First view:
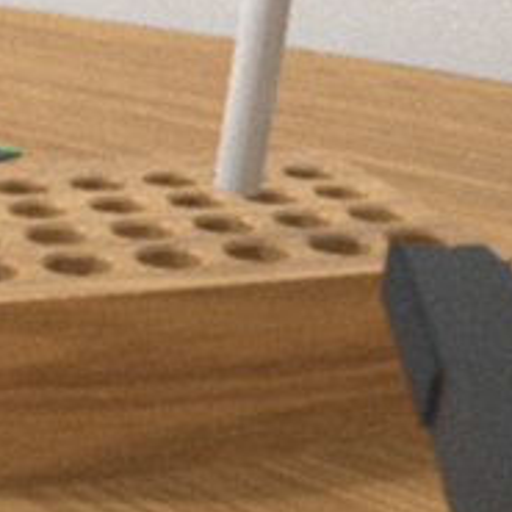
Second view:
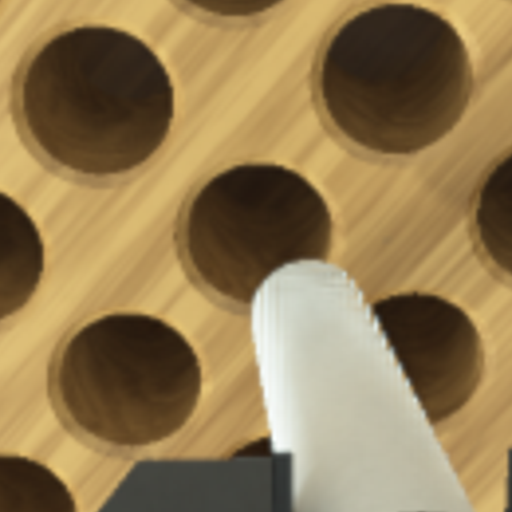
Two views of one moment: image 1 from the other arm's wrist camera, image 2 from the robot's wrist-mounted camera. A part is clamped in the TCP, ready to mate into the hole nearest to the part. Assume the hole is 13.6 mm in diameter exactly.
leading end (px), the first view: [236, 190]
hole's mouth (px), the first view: [226, 223]
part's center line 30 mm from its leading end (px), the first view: [259, 51]
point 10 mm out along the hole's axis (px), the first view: [228, 179]
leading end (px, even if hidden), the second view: [308, 315]
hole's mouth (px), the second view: [259, 237]
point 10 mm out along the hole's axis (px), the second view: [256, 269]
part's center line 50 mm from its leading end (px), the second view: [366, 485]
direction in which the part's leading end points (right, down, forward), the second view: [-0.07, -0.23, 0.97]
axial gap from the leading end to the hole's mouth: 9.2 mm
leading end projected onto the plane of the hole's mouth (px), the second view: [308, 283]
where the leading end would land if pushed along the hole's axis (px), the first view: [234, 232]
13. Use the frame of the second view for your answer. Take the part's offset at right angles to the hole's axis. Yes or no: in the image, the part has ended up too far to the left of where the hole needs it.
No
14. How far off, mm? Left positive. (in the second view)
-4.6 mm
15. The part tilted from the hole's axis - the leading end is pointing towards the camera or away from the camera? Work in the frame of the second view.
away
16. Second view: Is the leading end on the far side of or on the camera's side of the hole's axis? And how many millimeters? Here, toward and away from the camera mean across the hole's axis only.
far side, 4.2 mm
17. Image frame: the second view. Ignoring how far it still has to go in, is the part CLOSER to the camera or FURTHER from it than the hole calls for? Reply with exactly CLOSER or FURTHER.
FURTHER
